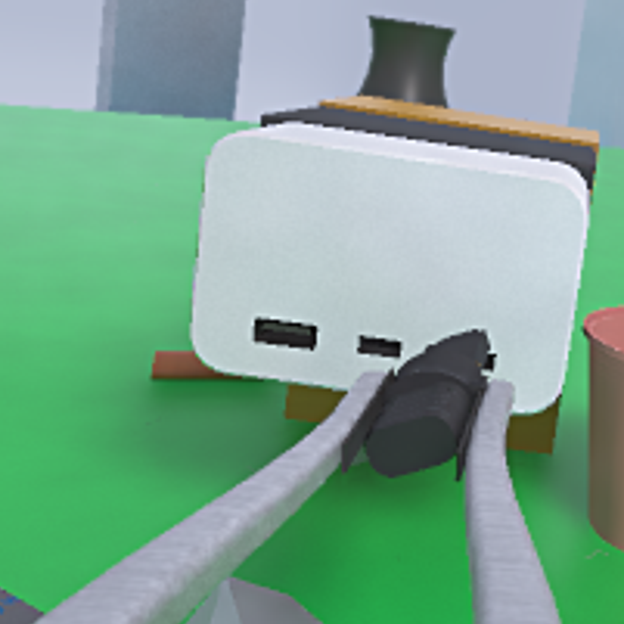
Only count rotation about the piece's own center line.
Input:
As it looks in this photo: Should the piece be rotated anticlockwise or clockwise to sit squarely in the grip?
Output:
clockwise

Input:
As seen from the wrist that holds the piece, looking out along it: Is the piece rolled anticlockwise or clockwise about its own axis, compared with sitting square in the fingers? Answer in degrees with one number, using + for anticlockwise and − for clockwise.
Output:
21

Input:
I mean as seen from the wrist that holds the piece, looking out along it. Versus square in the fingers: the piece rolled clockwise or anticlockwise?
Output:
anticlockwise

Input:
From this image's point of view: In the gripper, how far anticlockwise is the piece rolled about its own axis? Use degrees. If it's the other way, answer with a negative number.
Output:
21
